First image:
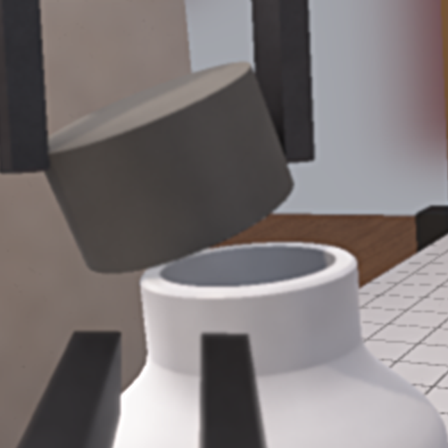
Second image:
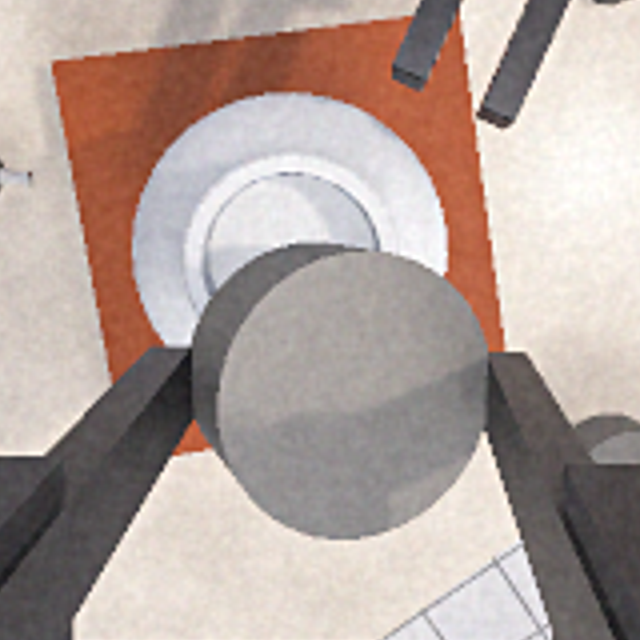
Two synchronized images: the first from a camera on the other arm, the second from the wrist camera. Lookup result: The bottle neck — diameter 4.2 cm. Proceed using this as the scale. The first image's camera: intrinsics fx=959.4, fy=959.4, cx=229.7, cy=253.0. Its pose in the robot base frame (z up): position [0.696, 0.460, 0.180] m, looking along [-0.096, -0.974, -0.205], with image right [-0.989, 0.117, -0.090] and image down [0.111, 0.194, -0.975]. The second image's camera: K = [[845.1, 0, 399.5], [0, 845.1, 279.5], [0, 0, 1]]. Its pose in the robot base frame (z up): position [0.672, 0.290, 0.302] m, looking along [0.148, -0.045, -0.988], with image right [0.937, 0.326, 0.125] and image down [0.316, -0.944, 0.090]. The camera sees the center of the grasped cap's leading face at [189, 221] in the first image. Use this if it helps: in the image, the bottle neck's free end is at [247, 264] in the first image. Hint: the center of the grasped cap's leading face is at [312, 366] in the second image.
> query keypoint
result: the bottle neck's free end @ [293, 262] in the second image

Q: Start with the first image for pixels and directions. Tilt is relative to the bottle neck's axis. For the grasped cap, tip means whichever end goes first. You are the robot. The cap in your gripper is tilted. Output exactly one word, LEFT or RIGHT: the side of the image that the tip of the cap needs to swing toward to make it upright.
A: LEFT
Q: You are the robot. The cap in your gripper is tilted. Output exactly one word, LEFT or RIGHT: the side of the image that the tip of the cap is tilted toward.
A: RIGHT
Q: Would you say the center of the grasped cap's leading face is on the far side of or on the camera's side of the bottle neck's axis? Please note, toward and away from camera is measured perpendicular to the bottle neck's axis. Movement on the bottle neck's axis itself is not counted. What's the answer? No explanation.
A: far side
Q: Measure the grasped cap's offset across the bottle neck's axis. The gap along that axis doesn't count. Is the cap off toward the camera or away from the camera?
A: away from the camera
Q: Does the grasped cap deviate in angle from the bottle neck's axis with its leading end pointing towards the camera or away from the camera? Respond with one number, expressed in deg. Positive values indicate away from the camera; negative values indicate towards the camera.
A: 6
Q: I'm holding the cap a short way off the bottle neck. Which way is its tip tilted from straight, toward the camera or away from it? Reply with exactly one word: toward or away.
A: away
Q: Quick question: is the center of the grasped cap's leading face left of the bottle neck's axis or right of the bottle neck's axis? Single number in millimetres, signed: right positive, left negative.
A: -10.8
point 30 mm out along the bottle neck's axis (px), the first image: [233, 109]
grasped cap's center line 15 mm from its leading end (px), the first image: [162, 155]
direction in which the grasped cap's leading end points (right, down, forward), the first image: [0.35, 0.88, 0.30]
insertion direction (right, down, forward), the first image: [0.09, 0.97, 0.21]
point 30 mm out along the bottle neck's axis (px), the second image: [293, 275]
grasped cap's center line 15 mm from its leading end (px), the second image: [340, 382]
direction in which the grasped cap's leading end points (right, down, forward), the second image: [-0.41, -0.10, 0.91]
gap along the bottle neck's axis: 6.9 mm
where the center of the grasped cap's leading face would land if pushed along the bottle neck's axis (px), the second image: [311, 359]
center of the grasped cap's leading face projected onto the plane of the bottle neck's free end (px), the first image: [192, 253]
